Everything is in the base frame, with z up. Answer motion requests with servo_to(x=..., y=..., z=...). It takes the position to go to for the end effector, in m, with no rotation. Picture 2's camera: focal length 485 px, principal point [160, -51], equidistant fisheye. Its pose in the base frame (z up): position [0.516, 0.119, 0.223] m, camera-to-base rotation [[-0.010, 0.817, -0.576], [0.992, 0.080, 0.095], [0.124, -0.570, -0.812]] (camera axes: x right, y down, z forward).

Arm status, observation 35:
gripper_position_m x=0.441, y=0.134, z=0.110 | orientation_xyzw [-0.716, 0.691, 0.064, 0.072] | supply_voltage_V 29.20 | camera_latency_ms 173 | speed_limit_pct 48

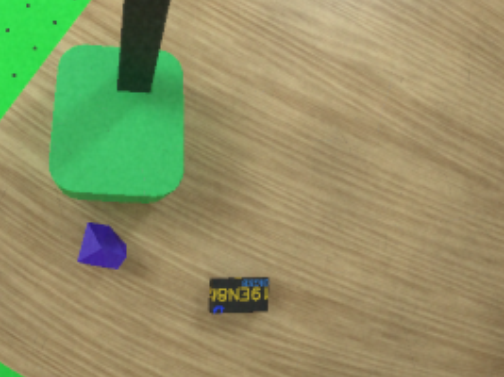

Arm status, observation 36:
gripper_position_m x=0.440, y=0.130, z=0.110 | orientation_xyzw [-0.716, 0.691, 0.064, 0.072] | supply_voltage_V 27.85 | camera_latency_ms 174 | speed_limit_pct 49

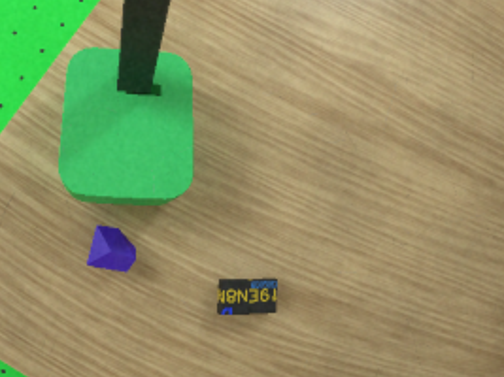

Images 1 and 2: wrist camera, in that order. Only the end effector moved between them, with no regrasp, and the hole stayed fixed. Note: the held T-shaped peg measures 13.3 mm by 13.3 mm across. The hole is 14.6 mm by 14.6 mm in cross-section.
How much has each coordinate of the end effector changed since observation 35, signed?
x=-0.001, y=-0.004, z=0.000
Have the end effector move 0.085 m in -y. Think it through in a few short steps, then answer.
Now at x=0.440, y=0.130, z=0.110
Move by x=0.000, y=-0.085, z=0.000
x: 0.440 + 0.000 = 0.440
y: 0.130 - 0.085 = 0.045
z: 0.110 + 0.000 = 0.110
Final answer: servo_to(x=0.440, y=0.045, z=0.110)
